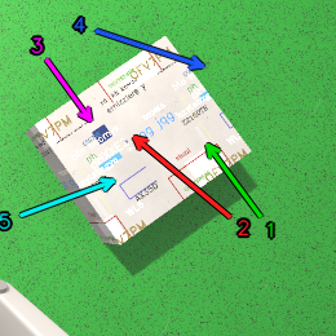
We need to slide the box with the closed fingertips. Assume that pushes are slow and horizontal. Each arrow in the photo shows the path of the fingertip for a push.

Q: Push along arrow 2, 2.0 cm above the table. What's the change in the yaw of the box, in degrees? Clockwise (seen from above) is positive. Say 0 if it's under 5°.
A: 0
